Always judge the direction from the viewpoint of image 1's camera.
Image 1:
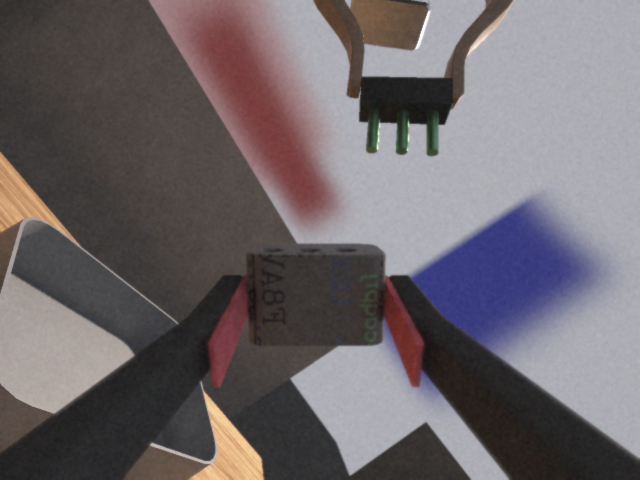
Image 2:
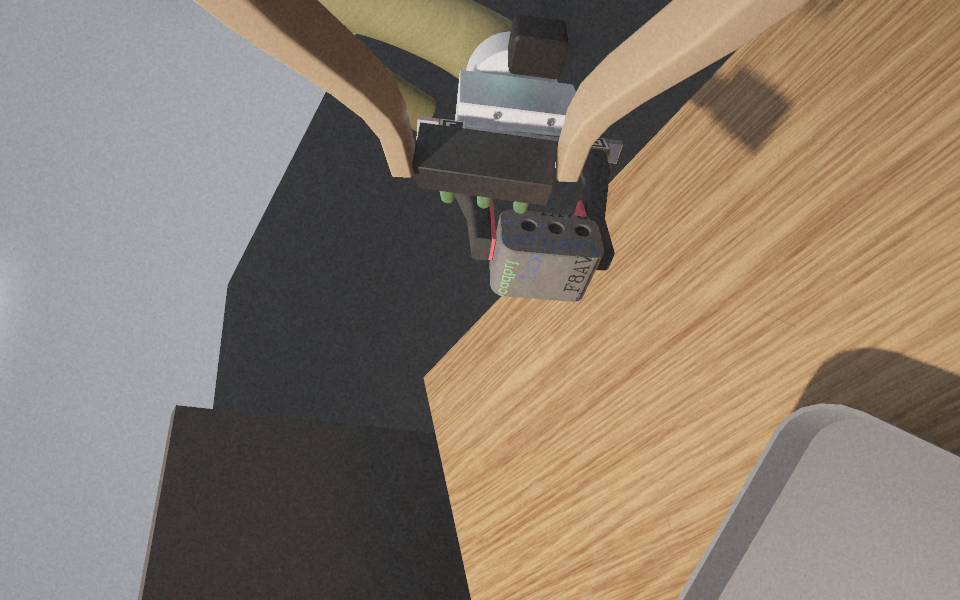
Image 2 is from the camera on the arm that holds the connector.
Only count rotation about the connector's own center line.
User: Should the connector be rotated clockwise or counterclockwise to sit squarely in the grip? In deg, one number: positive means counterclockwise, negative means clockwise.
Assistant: -7
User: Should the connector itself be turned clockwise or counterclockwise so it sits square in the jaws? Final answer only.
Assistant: Clockwise
